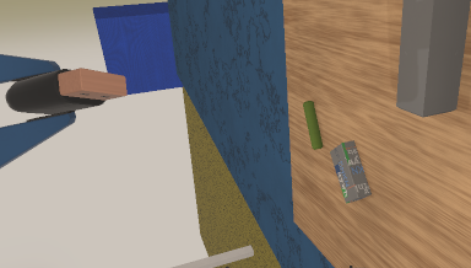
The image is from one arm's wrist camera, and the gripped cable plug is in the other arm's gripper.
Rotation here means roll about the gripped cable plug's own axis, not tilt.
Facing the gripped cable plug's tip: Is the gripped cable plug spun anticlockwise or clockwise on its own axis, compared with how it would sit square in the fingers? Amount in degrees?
clockwise, 15°

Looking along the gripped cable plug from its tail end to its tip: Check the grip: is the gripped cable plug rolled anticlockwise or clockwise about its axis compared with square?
anticlockwise

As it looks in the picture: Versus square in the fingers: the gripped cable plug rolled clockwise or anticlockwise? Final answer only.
clockwise
